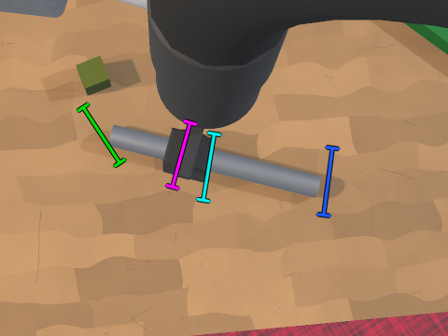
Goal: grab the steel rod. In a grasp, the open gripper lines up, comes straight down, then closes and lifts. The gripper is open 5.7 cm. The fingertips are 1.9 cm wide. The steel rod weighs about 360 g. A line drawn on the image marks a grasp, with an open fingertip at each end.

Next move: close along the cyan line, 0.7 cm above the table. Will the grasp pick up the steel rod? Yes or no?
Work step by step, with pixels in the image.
Open fingertips: (203, 200) and (214, 133)
Way in: clear.
The fingers overlap it by 1.1 cm from their tips.
Width at the pads: 1.8 cm
Once gripped, the pads press on it head-on.
Weight: about 360 g
Center of mass: (213, 161), 0.3 cm horizontally from the middle of where it's gripped
The pads can hold that.
Answer: Yes
